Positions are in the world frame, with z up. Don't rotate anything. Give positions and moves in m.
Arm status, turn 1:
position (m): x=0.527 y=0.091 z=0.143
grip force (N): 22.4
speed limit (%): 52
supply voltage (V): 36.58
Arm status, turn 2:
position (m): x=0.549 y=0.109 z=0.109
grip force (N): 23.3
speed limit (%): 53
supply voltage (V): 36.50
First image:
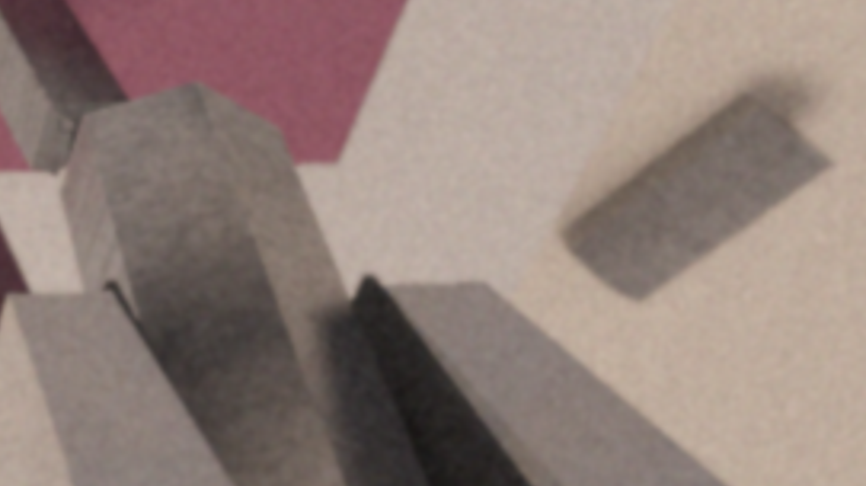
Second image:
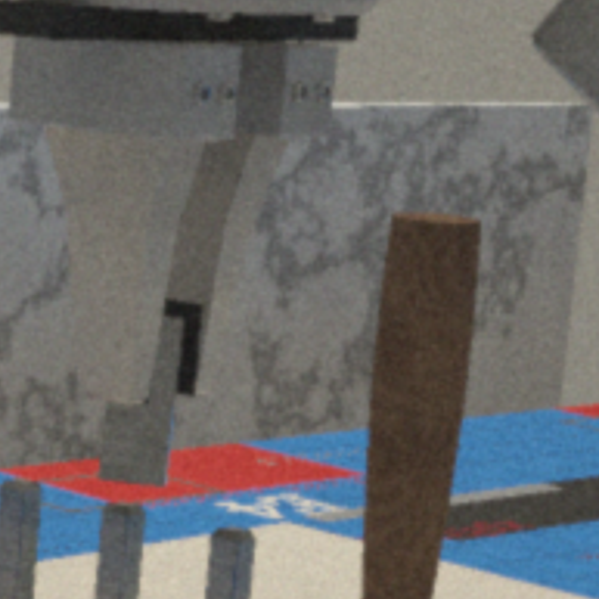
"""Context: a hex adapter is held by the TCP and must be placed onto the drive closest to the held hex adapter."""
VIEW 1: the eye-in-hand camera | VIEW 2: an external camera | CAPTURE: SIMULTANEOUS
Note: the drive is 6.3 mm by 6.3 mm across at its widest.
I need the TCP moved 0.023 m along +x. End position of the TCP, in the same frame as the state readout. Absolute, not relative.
x=0.572 y=0.109 z=0.109

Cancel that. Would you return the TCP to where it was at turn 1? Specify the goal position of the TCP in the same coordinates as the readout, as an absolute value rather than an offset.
x=0.527 y=0.091 z=0.143

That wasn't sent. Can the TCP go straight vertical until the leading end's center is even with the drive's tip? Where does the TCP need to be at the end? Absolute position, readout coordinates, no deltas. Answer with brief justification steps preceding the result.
Now at x=0.549 y=0.109 z=0.109
Move by x=0.000 y=0.000 z=-0.005
x: 0.549 + 0.000 = 0.549
y: 0.109 + 0.000 = 0.109
z: 0.109 - 0.005 = 0.104
=> x=0.549 y=0.109 z=0.104

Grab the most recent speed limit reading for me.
53%
